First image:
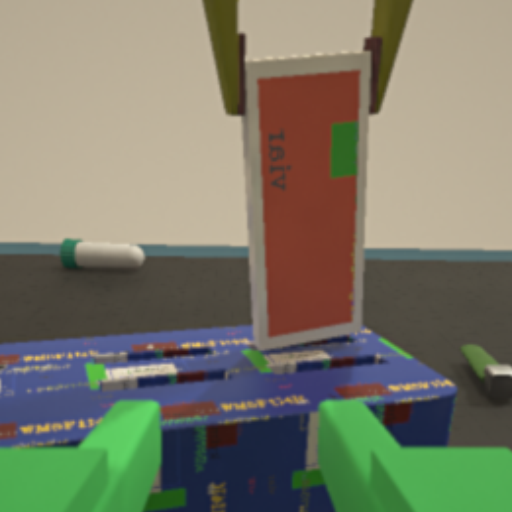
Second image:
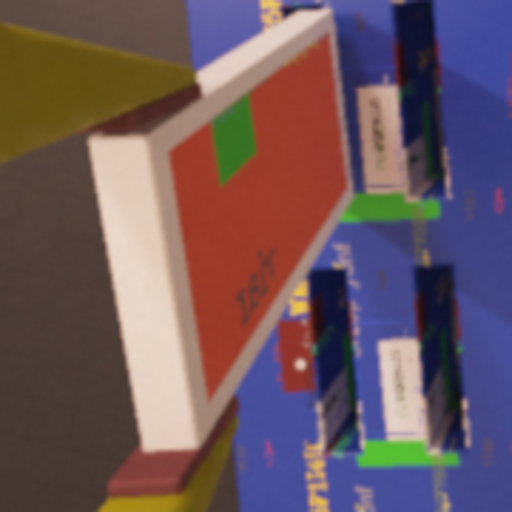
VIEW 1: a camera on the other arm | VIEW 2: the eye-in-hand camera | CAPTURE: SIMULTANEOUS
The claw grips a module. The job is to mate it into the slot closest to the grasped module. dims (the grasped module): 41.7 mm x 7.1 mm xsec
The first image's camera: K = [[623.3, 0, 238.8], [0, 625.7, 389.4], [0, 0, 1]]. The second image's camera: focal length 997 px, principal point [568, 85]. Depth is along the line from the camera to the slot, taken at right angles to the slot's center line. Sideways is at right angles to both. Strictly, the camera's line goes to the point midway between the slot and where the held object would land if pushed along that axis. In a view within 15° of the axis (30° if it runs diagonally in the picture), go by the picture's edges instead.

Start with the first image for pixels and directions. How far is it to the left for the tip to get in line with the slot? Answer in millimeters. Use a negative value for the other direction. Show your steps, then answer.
Tip at [308, 338], slot at [302, 342]
Gap along the axis ≈ 3.0 mm
Pushed straight in, it lands at [307, 345]
Its miss has a component of 5.4 px to the right
Scale that way ≈ 2.56 px/mm
Offset = 5.4 / 2.56 = 2.1 mm
So: 2.1
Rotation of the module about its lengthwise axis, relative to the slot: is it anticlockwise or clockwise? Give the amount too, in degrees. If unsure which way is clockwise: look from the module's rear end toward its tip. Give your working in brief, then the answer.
Across its tip, its midline runs from [256, 348] to [357, 329]
Matched to the slot, that would run from [257, 348] to [357, 329]
So it's rolled about 0°
So: 0 degrees
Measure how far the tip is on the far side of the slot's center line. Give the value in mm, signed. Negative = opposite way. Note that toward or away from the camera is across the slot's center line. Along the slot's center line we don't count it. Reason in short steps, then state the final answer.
The first image: tip at [308, 338], slot at [302, 342]
The second image: tip at [327, 105], slot at [310, 105]
Let g be the gap along the axis, d the offset away from the first image's camera, and s the offset to the right in the first image
s ≈ 2.1 mm
In the first image it looks 1.5 mm out along the axis: 0.95 g + 0.32 d = 1.5
In the second image it looks 1.4 mm across the axis (down is positive): -0.7 d - 0.71 s = 1.4
Solving: g = 3.0 mm, d = -4.1 mm
So: -4.1
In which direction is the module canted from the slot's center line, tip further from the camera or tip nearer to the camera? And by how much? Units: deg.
6 degrees further
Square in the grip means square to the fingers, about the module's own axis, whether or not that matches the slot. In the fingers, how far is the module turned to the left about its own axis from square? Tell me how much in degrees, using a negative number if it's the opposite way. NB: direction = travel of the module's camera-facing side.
0
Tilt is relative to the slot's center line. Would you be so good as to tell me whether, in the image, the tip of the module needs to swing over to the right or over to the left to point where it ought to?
It needs to swing 4° over to the left.
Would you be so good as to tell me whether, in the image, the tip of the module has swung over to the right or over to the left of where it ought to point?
It has swung 4° over to the right.
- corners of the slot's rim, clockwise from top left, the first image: [246, 342], [347, 334], [357, 341], [253, 350]
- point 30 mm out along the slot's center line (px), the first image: [307, 266]
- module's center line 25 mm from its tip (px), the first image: [307, 276]
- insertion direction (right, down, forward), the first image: [-0.02, 0.92, 0.40]
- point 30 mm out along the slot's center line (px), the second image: [259, 129]
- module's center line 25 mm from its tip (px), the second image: [297, 138]
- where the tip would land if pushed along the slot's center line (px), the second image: [331, 103]
